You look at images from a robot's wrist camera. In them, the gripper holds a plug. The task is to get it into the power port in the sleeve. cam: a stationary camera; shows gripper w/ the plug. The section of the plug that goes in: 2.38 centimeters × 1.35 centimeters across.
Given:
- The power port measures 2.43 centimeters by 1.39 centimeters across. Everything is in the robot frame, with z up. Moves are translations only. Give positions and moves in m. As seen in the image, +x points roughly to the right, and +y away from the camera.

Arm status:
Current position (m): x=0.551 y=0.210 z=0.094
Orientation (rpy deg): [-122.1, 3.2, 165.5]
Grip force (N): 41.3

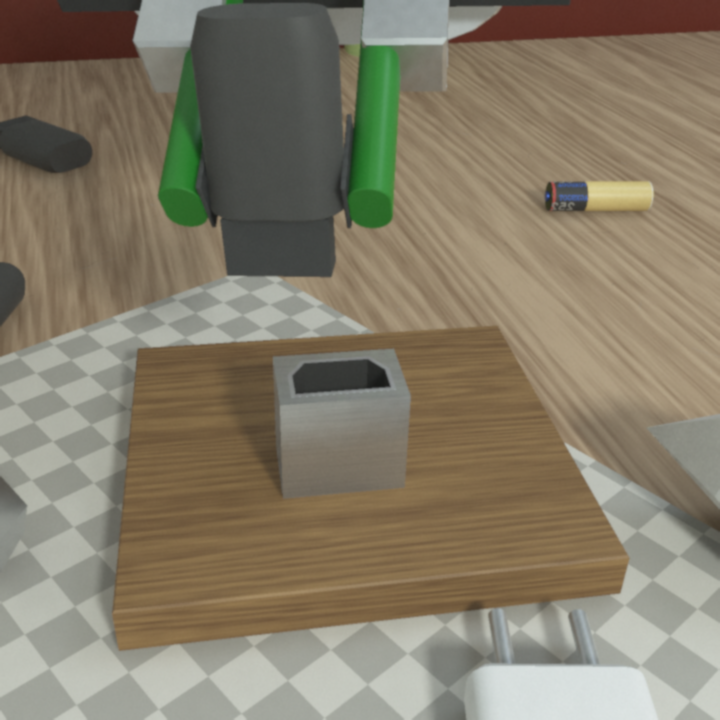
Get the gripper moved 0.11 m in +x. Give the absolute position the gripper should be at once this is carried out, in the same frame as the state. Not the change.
x=0.661 y=0.210 z=0.094
